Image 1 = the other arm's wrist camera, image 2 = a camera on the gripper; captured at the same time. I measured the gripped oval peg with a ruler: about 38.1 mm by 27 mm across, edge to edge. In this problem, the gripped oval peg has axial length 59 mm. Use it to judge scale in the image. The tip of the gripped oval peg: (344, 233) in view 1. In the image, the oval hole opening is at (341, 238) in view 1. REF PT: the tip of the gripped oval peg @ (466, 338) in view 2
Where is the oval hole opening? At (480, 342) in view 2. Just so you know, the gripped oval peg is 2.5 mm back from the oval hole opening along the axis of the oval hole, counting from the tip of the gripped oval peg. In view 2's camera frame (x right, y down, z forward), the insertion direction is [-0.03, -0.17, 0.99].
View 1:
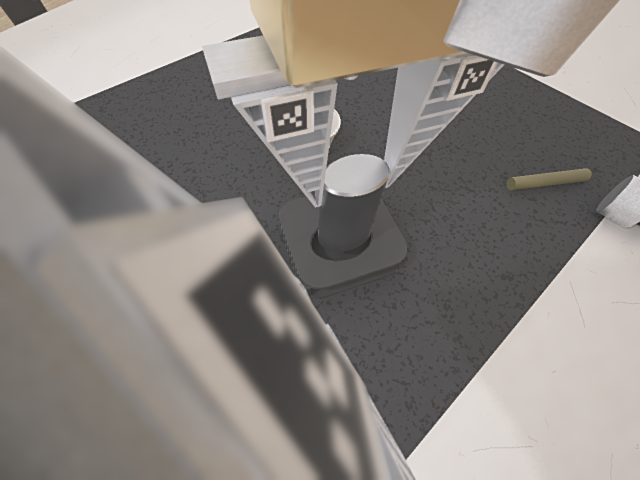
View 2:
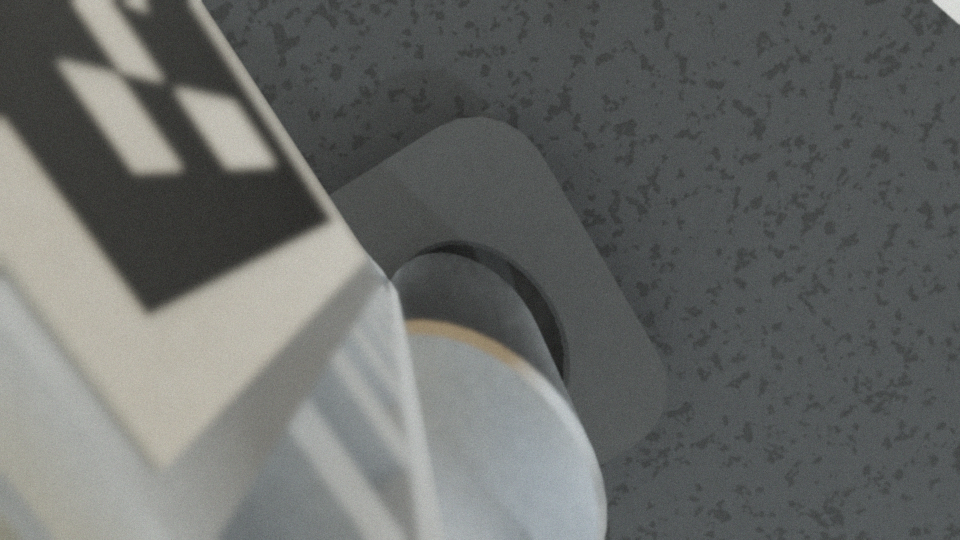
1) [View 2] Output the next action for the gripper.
Turn the gripped oval peg 6° clockwise, as seen from its tail end. Shift the gripped oval peg 2.8 mm right and 1.7 mm farther from the camera. Then push it straight in.

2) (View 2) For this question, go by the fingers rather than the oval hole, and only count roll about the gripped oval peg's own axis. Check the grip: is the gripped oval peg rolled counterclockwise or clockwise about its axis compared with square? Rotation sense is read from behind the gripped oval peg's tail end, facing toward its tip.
Counterclockwise

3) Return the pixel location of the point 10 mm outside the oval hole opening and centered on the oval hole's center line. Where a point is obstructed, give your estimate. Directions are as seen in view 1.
(342, 230)

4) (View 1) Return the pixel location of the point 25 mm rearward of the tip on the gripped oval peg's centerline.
(348, 211)

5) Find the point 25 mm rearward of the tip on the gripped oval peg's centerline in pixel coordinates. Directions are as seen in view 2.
(465, 379)

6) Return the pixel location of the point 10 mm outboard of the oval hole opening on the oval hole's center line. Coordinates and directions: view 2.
(481, 357)

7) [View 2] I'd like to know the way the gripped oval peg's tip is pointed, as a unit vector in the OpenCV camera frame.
[-0.02, -0.15, 0.99]

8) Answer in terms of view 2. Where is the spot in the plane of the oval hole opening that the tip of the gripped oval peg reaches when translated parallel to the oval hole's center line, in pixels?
(465, 335)

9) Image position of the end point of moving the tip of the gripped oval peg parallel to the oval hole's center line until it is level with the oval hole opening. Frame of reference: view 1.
(344, 235)
